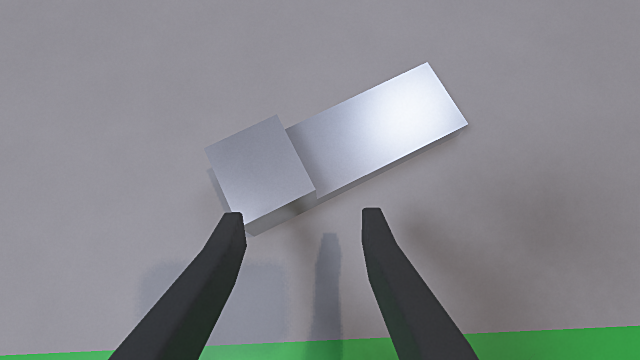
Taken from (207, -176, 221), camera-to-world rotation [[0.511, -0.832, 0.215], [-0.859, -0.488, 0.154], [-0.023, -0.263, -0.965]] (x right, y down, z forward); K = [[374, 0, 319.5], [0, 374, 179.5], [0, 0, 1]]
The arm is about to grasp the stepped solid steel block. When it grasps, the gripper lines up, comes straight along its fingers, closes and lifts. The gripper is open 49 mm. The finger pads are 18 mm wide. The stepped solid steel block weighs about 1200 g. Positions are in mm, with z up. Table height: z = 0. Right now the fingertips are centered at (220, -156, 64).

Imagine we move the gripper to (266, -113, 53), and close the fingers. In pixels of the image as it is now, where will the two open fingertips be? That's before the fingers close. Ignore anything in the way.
(228, 108) and (327, 105)

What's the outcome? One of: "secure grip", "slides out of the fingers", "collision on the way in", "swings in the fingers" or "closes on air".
closes on air
